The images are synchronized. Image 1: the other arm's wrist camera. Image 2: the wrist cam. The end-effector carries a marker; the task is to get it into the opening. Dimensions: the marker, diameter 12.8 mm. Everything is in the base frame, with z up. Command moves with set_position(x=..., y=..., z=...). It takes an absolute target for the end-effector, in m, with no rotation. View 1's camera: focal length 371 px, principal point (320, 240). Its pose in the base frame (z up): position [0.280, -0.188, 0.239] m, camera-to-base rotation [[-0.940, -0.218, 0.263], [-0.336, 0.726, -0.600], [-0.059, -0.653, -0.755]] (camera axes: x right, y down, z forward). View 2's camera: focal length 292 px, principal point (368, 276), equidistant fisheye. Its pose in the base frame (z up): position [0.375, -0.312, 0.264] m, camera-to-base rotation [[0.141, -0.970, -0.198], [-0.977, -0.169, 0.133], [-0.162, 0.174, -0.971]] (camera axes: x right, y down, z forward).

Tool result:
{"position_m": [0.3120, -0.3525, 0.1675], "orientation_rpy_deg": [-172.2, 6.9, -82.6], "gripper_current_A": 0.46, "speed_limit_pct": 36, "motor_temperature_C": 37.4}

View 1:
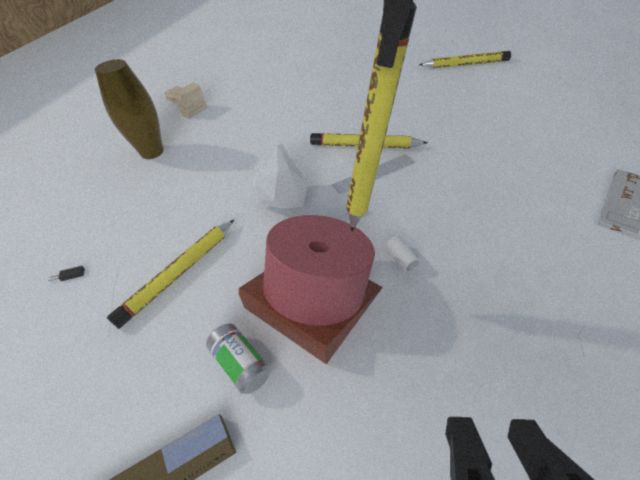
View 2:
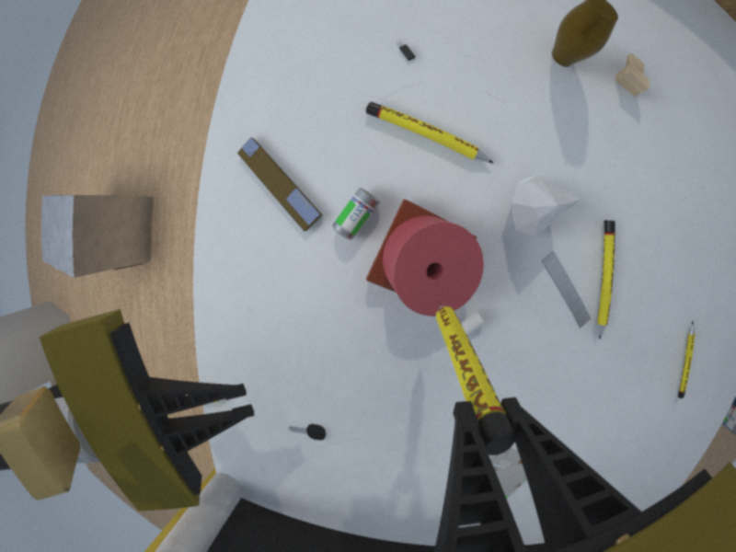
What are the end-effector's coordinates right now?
[0.3120, -0.3525, 0.1675]
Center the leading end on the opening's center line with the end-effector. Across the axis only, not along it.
set_position(x=0.3308, y=-0.3507, z=0.1699)
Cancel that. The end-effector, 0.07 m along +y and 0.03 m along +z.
set_position(x=0.3120, y=-0.2825, z=0.1975)
